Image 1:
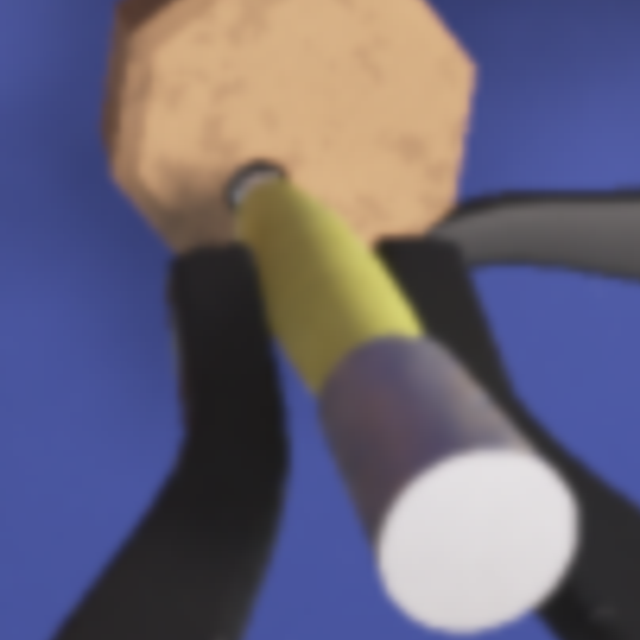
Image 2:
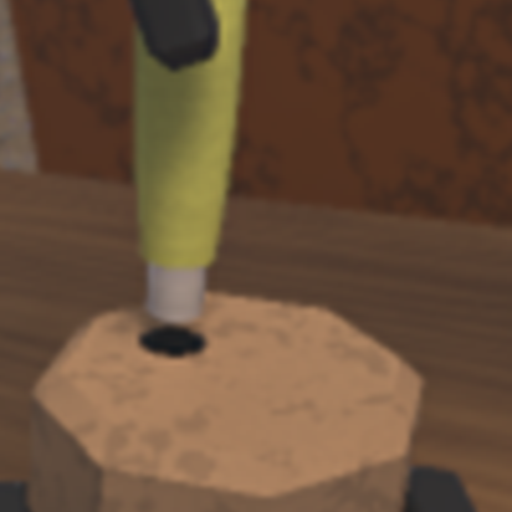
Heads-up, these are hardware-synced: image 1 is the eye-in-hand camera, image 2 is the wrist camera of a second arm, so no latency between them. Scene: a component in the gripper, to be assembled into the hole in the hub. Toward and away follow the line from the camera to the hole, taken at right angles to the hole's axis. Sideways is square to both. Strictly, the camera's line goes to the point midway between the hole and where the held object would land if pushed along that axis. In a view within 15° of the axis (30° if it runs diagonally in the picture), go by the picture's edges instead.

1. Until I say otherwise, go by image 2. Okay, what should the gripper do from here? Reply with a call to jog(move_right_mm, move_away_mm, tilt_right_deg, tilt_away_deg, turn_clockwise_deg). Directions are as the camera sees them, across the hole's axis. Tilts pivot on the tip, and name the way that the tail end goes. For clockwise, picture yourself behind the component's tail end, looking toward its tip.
jog(0.0, 0.0, 0, 0, 0)
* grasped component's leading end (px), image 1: (263, 199)
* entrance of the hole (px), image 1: (259, 191)
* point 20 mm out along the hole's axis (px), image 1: (297, 253)
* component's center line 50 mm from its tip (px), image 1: (392, 405)
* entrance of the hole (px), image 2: (172, 341)
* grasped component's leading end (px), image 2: (174, 310)
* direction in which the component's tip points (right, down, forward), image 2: [0.00, 0.97, 0.25]
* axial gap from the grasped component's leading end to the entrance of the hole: 0.003 m
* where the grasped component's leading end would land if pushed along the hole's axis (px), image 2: (172, 341)
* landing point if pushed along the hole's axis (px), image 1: (259, 191)
